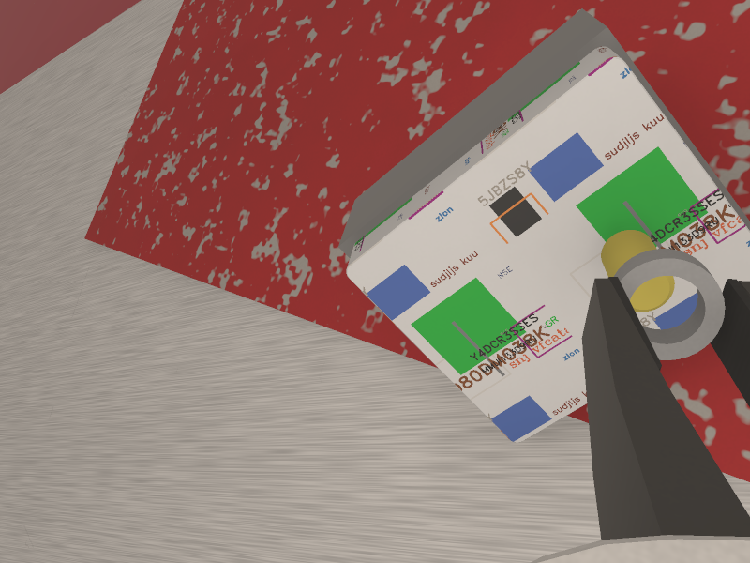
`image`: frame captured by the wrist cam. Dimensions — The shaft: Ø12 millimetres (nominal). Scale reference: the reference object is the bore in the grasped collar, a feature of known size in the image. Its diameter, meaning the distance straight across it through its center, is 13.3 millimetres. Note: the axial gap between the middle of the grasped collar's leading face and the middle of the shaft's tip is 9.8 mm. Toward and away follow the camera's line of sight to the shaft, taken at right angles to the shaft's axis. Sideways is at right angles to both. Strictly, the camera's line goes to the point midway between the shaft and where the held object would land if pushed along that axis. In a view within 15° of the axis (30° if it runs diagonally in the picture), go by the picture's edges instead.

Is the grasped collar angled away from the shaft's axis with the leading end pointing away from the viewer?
yes

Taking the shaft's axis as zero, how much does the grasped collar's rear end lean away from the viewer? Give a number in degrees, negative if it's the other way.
-15

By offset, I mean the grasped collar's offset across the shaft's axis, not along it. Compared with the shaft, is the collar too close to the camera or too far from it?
Too close

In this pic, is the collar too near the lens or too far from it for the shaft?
Too near

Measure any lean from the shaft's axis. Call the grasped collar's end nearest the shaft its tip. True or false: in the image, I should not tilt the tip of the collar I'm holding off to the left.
False

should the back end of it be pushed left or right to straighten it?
right
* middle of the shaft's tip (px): (646, 290)
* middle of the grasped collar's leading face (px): (660, 297)
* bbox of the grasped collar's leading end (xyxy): [608, 248, 715, 344]
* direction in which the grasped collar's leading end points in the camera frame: [0.26, -0.27, 0.93]
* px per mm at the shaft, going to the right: 5.0
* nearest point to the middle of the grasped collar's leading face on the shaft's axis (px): (658, 314)
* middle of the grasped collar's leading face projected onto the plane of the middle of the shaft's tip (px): (648, 274)
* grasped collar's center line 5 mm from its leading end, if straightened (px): (667, 310)
